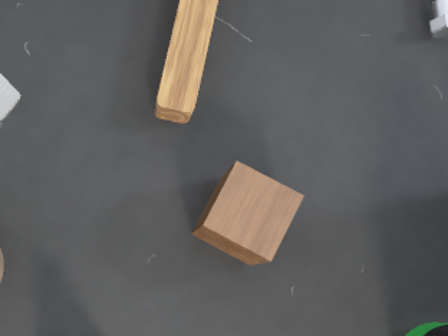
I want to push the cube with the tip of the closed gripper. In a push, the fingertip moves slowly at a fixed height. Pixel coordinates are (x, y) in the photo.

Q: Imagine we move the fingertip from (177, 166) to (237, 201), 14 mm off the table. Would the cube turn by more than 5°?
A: Yes
